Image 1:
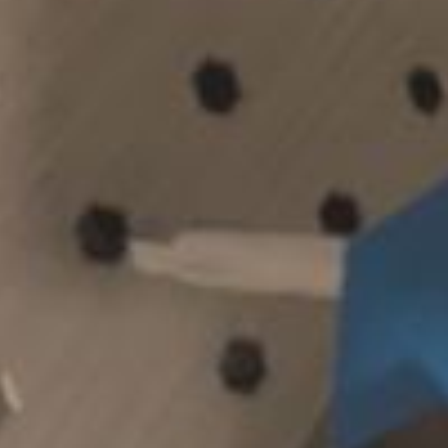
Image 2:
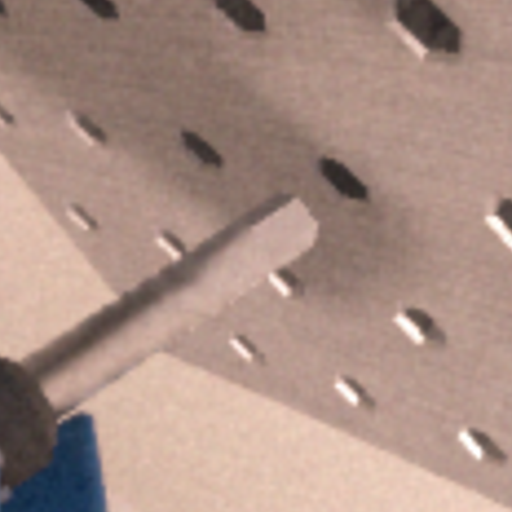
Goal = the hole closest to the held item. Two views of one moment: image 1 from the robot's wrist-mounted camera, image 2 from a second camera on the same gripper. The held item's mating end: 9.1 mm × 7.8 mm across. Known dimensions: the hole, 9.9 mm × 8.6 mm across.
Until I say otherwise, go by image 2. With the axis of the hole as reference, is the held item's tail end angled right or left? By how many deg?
14° left
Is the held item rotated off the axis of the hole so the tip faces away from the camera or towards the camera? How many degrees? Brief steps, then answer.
If it were straight, the held item would be seen about 67° from end-on
It's seen about 57° from end-on
Its tail end leans 67 - 57 = 10° towards the camera, so its tip points away from the camera
Answer: 10° away
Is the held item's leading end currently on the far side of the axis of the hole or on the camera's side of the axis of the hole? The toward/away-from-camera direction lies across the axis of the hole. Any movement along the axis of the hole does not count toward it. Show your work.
Image 2: tip at (298, 217), hole at (340, 183)
Image 1: tip at (148, 245), hole at (107, 233)
Let g be the gap along the axis, d the offset away from image 2's camera, and s the offset to the right in image 2
s ≈ -1.6 mm
In image 2 it looks 7.7 mm out along the axis: 0.9 g + 0.44 d = 7.7
In image 1 it looks 3.1 mm across the axis (down is positive): -0.97 d - 0.25 s = 3.1
Solving: g = 9.9 mm, d = -2.8 mm
Answer: camera's side
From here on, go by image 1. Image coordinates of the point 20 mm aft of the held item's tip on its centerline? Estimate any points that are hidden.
(245, 258)
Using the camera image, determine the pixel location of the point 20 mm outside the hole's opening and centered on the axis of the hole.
(172, 217)
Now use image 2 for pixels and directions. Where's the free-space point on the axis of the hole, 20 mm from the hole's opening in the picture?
(261, 280)
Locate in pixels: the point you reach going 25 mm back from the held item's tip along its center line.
(169, 303)
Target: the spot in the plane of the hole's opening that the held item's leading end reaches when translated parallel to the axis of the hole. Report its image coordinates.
(337, 169)
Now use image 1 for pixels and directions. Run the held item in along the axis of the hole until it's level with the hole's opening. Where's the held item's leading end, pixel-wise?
(117, 251)
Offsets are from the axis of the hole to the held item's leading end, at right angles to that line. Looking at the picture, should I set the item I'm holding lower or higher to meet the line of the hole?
higher
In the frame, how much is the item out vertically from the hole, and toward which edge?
3.1 mm, toward the bottom edge
